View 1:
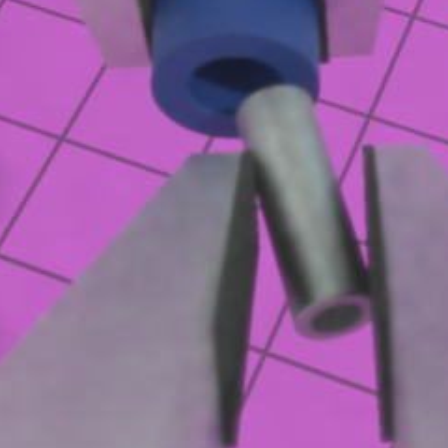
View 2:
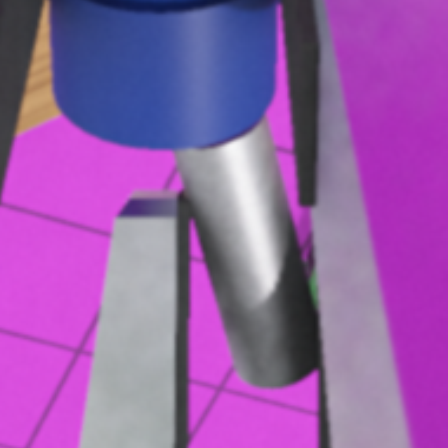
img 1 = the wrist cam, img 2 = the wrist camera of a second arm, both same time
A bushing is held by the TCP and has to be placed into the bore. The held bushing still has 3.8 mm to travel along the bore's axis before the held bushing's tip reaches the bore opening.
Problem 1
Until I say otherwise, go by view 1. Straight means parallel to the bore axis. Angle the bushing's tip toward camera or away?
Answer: toward
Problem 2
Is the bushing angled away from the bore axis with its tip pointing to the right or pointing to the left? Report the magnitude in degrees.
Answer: Left, 13°
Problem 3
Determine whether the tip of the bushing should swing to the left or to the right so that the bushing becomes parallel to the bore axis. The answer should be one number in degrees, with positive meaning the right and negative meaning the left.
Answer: 13
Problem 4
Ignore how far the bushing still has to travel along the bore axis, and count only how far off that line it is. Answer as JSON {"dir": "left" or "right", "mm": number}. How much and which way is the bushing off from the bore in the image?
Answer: {"dir": "right", "mm": 4.5}
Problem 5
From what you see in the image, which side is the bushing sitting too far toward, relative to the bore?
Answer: The right
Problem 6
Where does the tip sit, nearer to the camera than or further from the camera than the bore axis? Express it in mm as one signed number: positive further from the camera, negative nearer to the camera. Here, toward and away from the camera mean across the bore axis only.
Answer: -0.5
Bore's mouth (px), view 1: (235,89)
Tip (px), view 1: (274,111)
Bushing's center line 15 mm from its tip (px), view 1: (305,214)
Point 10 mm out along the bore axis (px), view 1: (235,157)
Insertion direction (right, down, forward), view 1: [-0.05, -0.81, 0.58]
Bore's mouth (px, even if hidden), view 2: (164,81)
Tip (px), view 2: (215,117)
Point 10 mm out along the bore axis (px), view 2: (166,172)
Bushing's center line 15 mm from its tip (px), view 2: (250,246)
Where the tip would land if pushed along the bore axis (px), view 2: (215,82)
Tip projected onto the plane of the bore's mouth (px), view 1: (274,86)
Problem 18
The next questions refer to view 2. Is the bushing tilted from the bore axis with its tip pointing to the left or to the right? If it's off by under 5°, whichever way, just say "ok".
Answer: Left
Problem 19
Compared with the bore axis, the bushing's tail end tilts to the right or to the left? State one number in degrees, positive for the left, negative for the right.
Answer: -13
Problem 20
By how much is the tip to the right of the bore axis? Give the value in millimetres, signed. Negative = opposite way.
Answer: 4.6
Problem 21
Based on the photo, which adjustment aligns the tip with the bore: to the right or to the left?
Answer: Left
